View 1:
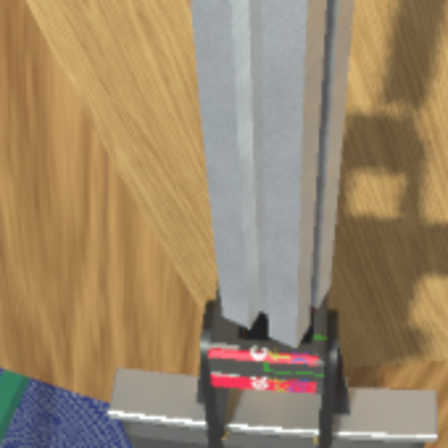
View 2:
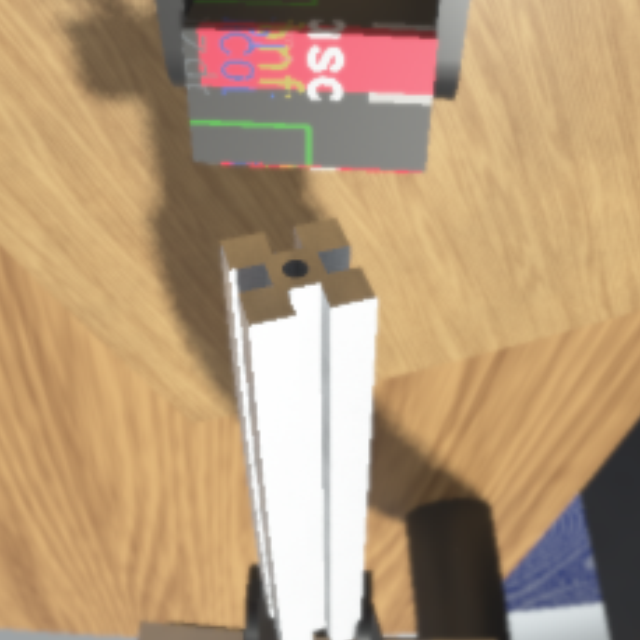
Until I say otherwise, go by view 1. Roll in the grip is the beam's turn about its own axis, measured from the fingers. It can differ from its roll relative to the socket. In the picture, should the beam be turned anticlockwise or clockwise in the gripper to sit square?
anticlockwise
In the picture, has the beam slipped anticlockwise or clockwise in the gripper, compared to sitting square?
clockwise
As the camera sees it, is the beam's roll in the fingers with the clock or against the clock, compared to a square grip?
with the clock
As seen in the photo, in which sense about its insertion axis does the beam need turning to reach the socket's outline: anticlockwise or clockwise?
anticlockwise
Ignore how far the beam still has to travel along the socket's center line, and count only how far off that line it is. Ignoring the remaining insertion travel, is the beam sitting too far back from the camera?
No.
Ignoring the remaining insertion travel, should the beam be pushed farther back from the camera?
Yes.
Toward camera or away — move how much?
10 mm away from the camera.
